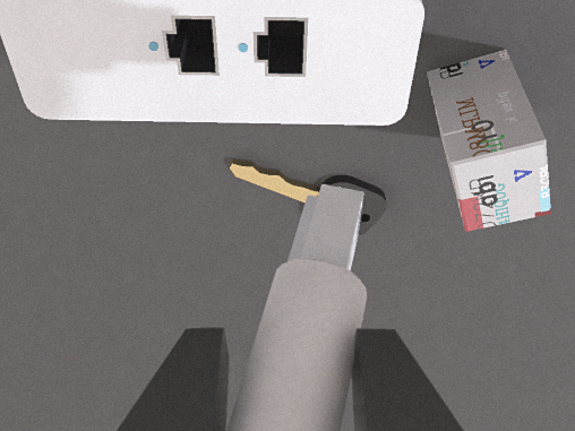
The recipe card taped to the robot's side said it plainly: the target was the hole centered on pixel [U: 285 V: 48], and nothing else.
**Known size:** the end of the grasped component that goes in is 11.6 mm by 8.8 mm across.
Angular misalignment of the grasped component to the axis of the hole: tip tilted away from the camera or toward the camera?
Toward
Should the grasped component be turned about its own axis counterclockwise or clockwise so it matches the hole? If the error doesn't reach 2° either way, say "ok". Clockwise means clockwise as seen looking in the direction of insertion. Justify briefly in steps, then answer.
Across its tip, its midline runs from (314, 204) to (368, 214)
Matched to the hole, that would run from (314, 204) to (368, 215)
So it's rolled about 1° counterclockwise
Final answer: ok
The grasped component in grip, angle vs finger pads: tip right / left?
Right
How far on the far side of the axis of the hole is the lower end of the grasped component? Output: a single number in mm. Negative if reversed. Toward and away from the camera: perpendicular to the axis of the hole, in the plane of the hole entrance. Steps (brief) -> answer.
Tip at (341, 209), hole at (285, 48)
Gap along the axis ≈ 41.5 mm
Pushed straight in, it lands at (331, 66)
Its miss has a component of 20.3 px away from the camera
Scale that way ≈ 4.24 px/mm
Offset = 20.3 / 4.24 = 4.8 mm
Final answer: 4.8
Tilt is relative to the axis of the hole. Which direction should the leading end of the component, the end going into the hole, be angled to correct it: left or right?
left
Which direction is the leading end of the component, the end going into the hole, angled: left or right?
right
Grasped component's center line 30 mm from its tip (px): (296, 384)
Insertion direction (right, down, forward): [0.02, -0.72, 0.70]
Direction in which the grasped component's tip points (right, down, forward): [0.26, -0.77, 0.58]
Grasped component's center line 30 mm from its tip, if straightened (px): (352, 378)
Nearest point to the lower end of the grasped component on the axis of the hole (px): (282, 189)
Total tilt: 15°
